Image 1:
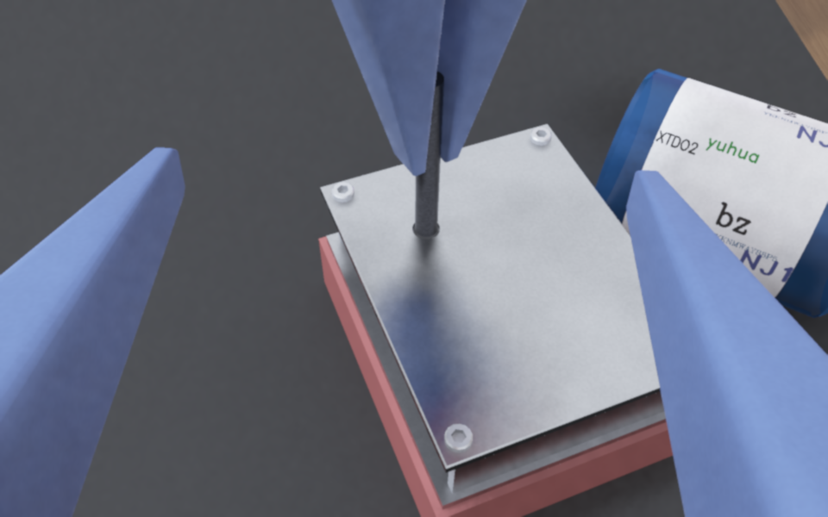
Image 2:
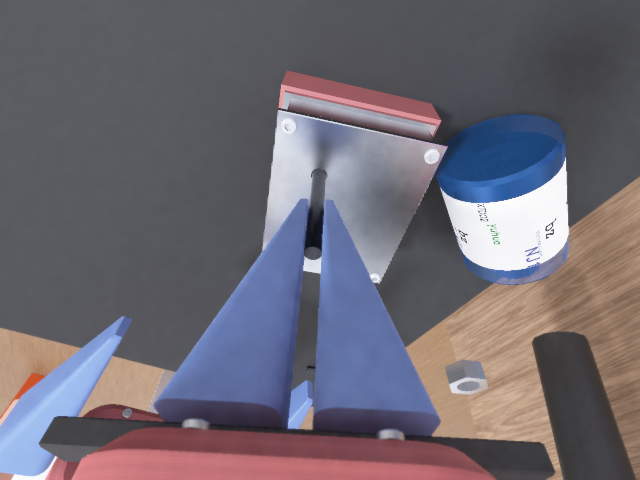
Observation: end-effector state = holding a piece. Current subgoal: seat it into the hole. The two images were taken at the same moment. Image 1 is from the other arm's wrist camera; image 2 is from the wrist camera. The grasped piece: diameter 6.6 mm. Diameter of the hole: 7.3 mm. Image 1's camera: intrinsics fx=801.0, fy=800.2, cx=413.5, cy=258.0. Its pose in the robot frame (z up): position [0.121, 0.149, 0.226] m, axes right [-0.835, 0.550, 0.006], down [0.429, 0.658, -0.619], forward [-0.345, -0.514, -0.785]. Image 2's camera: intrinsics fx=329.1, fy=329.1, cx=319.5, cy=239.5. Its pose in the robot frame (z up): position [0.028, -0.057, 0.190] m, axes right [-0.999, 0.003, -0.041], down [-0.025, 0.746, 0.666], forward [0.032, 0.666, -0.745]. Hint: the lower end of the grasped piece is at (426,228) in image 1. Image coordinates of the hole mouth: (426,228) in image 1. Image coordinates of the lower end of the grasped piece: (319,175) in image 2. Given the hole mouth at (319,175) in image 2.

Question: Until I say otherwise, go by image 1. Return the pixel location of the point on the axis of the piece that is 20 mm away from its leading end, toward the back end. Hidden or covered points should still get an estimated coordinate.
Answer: (427,180)
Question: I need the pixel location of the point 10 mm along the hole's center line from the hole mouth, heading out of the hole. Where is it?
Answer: (426,205)
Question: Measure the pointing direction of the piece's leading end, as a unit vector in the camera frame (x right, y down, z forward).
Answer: [-0.01, 0.62, 0.79]
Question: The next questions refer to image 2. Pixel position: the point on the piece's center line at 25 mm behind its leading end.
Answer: (316,205)
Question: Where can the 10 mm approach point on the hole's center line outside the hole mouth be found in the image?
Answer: (318,186)
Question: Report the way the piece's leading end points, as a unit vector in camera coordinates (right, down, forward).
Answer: [0.04, -0.67, 0.74]
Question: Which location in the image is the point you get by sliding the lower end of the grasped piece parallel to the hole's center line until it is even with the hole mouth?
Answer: (319,175)
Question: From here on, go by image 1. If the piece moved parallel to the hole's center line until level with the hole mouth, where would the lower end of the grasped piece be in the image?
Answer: (426,228)
